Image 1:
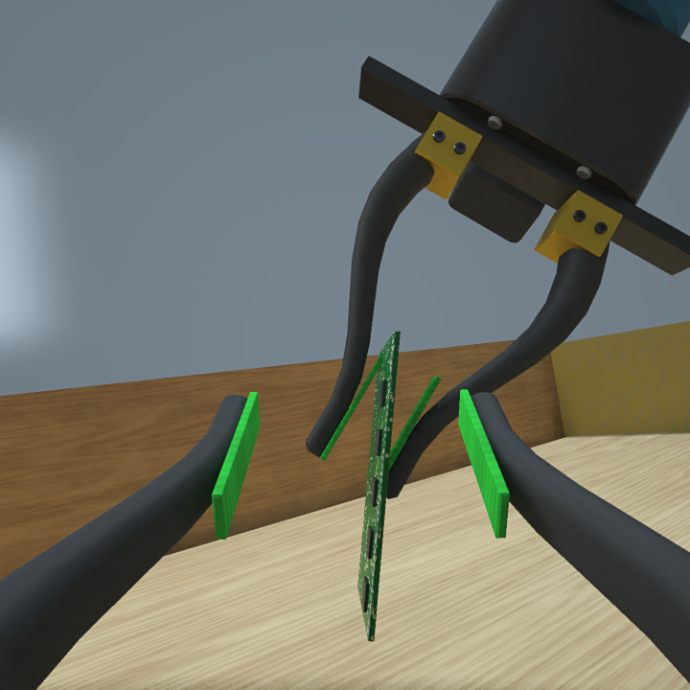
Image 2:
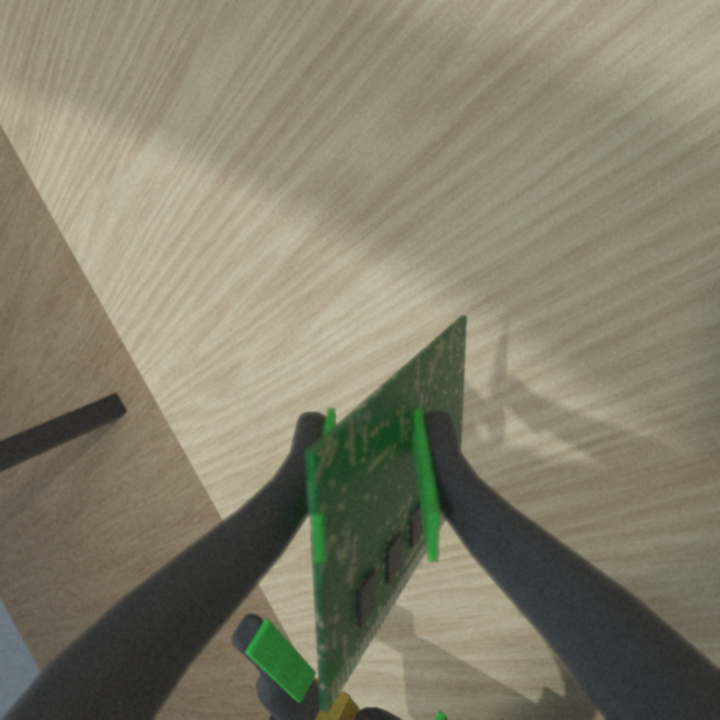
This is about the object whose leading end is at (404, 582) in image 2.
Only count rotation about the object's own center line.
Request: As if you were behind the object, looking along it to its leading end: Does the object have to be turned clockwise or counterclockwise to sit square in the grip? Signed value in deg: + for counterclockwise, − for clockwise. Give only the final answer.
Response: +25
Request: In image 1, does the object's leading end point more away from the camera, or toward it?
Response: toward
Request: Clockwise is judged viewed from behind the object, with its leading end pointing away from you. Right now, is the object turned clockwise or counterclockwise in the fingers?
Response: clockwise
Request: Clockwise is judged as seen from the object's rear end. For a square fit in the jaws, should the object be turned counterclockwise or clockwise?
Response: counterclockwise
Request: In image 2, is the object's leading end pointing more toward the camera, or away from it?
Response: away
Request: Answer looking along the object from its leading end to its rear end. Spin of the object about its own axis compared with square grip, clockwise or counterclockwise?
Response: counterclockwise
